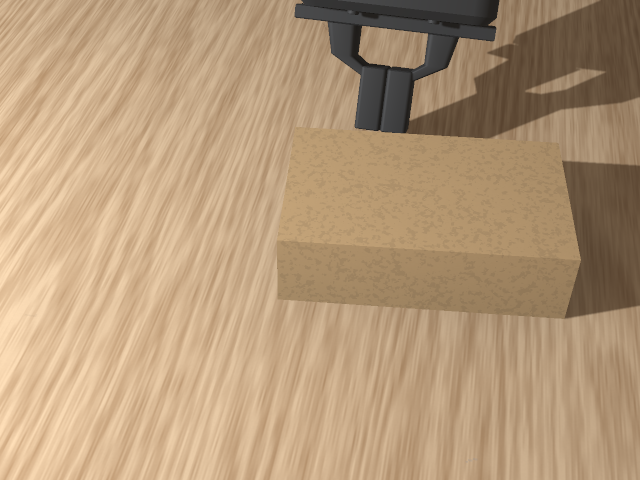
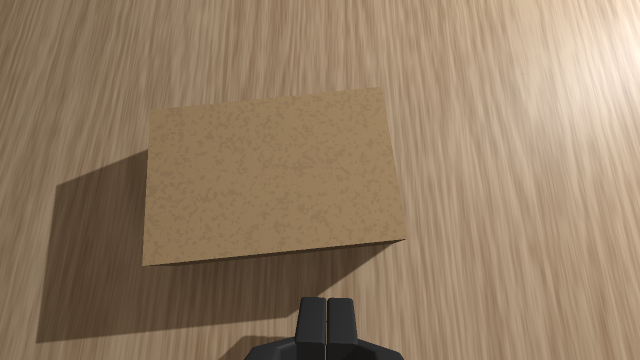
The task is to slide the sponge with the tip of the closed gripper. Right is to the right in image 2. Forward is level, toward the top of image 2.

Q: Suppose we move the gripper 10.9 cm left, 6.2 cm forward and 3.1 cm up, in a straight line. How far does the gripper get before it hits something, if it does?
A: About 3.4 cm
